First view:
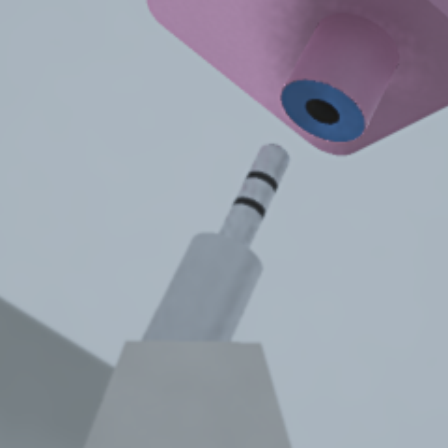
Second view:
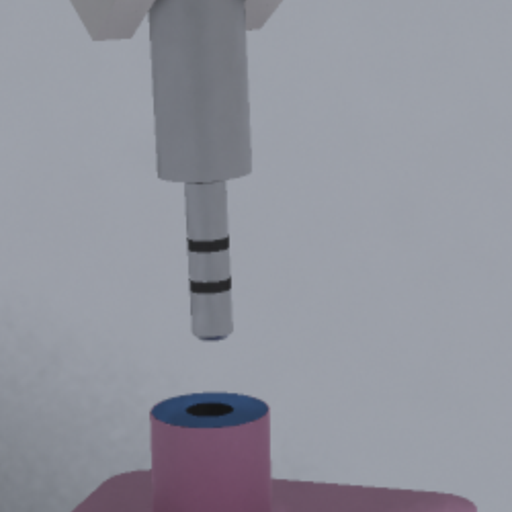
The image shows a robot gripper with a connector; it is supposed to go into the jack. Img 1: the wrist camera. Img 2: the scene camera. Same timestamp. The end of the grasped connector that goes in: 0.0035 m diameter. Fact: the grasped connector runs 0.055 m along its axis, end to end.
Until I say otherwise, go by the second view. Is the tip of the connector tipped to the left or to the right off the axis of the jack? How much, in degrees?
Right, 1°
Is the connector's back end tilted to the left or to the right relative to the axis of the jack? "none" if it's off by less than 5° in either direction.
none
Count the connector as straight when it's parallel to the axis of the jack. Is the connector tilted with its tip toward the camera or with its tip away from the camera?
It's tilted 2° with its tip toward the camera.
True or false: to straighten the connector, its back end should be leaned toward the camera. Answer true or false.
true
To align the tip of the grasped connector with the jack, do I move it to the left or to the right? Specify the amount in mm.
Left, 0.4 mm
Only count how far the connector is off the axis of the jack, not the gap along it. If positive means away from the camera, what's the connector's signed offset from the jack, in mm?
-2.4 mm
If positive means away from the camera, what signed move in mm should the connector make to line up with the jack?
+2.4 mm
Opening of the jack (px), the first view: [322, 111]
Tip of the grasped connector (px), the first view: [276, 151]
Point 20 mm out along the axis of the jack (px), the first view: [247, 254]
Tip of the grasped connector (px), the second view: [212, 337]
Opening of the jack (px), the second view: [209, 410]
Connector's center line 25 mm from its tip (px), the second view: [198, 40]
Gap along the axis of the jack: 7.2 mm
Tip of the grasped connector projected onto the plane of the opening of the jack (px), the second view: [214, 418]
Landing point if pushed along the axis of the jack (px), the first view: [302, 103]
